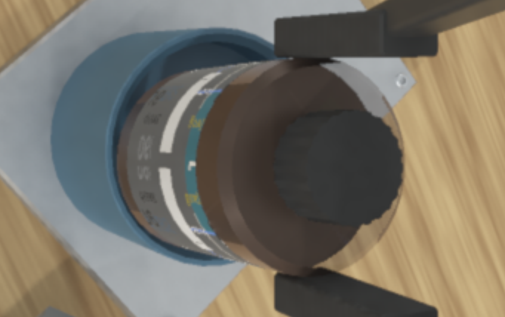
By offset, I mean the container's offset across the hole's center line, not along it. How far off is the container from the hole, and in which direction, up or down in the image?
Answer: 3.8 mm down
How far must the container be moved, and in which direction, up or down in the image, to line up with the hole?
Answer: 3.8 mm up
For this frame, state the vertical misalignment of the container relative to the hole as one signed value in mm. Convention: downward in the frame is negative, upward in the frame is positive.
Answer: -3.8 mm
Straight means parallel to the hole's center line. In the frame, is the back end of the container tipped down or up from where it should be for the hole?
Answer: up
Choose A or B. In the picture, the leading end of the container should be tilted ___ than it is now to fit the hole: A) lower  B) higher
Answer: B
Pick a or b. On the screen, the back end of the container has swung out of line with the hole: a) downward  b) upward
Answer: b
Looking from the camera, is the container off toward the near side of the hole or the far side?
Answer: Near side
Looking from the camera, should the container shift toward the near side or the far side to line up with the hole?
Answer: Far side
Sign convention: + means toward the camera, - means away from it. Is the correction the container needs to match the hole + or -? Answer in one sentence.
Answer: The correction is -.
